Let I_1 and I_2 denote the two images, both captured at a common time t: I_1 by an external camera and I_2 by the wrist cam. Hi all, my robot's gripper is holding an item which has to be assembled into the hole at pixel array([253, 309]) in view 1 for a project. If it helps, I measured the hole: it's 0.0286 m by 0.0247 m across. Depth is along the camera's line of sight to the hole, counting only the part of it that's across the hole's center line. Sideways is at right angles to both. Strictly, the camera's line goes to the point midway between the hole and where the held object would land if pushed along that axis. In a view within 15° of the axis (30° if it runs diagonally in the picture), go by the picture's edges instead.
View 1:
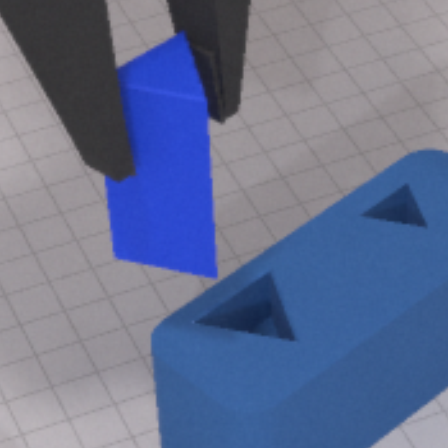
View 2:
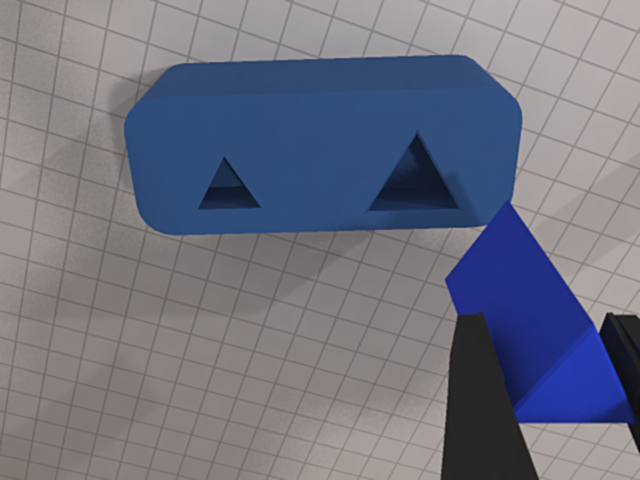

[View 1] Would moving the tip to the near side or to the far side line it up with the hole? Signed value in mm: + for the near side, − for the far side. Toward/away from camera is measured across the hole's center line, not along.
-6.4
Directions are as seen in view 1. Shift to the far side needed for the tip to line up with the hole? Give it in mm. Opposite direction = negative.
+6.4
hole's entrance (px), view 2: (414, 186)
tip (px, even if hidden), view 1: (176, 250)
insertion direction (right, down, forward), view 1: [0.02, 0.64, 0.77]
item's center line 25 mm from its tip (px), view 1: (170, 174)
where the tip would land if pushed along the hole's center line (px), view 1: (182, 329)
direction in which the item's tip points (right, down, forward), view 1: [0.02, 0.63, 0.77]
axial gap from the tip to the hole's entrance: 28.9 mm
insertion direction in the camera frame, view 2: [0.00, -0.47, 0.88]
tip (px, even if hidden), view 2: (498, 252)
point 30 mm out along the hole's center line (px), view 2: (431, 230)
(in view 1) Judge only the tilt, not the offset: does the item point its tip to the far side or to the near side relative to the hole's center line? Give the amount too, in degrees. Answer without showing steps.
far side, 0.2 deg
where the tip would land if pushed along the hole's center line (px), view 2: (474, 208)
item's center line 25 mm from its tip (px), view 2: (526, 303)
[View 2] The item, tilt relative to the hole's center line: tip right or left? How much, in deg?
left, 0.3 deg
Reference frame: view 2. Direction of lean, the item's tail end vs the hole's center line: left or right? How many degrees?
right, 0.3 deg
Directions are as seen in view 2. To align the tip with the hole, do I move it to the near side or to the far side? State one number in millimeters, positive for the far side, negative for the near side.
-15.3
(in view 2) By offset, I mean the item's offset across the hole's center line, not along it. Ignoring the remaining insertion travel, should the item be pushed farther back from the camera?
No.
